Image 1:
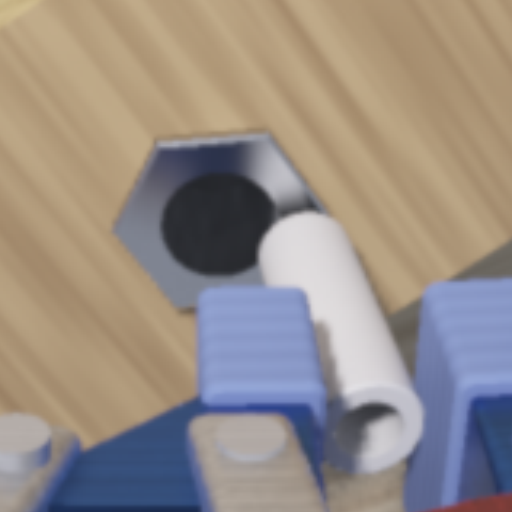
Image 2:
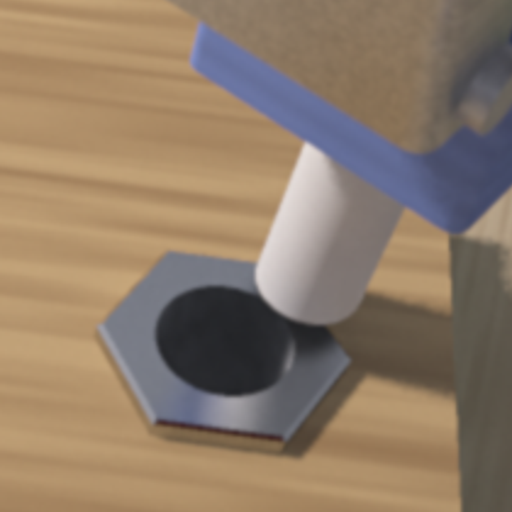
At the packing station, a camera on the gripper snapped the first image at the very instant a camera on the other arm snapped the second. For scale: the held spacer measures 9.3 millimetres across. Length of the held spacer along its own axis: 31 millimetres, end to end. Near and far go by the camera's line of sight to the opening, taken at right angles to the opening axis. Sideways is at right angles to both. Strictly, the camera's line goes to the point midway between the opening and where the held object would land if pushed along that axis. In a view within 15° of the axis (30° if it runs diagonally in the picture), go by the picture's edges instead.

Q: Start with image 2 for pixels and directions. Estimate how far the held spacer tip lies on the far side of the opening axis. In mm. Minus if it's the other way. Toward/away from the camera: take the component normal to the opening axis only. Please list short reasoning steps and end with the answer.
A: Image 2: tip at [308, 283], opening at [224, 340]
Image 1: tip at [305, 254], opening at [220, 225]
Let g be the gap along the axis, d the offset away from image 2's camera, and s the offset to the right in image 2
s ≈ 5.1 mm
In image 2 it looks 6.8 mm out along the axis: 0.63 g + 0.78 d - 0.02 s = 6.8
In image 1 it looks 8.2 mm across the axis (right is positive): 0.96 d + 0.28 s = 8.2
Solving: g = 2.2 mm, d = 7.1 mm
So: +7.1

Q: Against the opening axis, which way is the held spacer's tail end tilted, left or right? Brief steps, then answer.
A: Tip at [308, 283]
10 mm back along its center line: [344, 200]
If it were straight, that would be at [339, 204]
The difference has a component of 3.7 px right
At about 12.54 px/mm, that's 3.7 / 12.54 = 0.3 mm
Its tail end leans asin(0.3 / 10) = 2° that way, so its tip points left
So: right

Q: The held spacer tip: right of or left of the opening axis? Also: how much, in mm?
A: right, 5.1 mm

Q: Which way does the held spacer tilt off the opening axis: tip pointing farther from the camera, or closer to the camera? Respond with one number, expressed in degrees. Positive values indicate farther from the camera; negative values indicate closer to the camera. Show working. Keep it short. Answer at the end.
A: Tip at [308, 283]
10 mm back along its center line: [344, 200]
If it were straight, that would be at [339, 204]
The difference has a component of 6.5 px farther from the camera
At about 9.04 px/mm, that's 6.5 / 9.04 = 0.7 mm
Its tail end leans asin(0.7 / 10) = 4° that way, so its tip points closer to the camera
So: -4

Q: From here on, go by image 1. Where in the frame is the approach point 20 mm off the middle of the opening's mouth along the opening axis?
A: [228, 328]

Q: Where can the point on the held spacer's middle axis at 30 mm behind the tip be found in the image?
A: [368, 425]

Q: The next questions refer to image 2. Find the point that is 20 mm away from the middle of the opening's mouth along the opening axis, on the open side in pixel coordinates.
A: [278, 179]

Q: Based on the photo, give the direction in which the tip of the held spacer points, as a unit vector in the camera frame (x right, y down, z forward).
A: [-0.09, 0.56, 0.82]

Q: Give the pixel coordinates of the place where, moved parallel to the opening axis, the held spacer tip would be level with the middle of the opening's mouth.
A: [302, 299]

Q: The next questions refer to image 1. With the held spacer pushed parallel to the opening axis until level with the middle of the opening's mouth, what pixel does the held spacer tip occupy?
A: [303, 243]

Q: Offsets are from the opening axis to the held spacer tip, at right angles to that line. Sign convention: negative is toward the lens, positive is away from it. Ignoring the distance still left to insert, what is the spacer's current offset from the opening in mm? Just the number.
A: 3.4

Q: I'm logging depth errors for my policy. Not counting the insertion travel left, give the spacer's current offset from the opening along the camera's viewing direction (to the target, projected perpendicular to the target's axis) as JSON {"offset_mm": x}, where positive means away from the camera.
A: {"offset_mm": 3.4}

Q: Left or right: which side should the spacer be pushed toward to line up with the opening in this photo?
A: left

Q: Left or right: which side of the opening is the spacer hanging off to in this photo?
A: right
